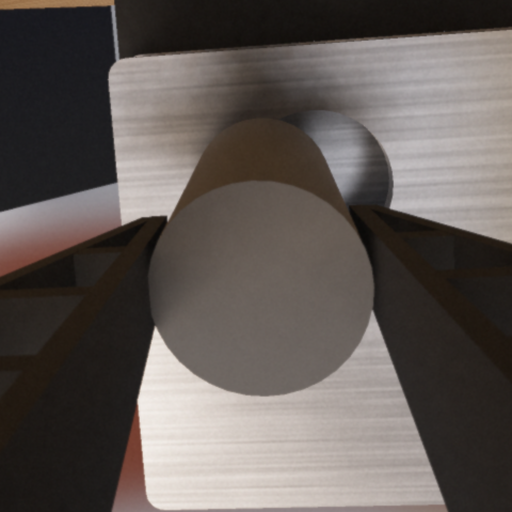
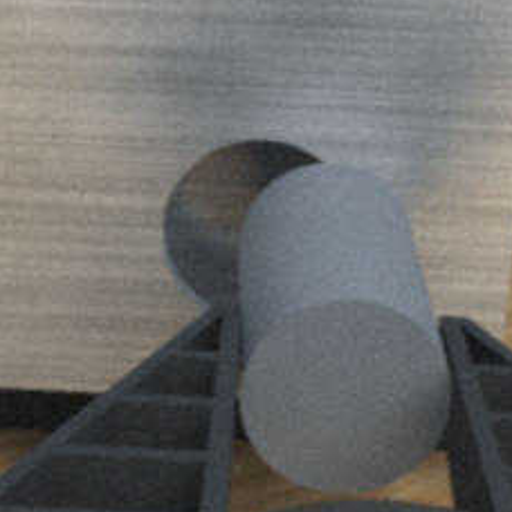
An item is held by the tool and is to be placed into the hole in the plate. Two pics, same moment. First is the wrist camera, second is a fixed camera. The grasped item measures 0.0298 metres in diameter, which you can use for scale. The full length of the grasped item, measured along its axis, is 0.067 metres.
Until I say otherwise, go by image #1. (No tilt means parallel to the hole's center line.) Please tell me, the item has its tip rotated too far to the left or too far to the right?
Too far to the right.

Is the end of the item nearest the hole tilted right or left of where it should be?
right

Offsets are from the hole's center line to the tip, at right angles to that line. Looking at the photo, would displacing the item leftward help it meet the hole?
No
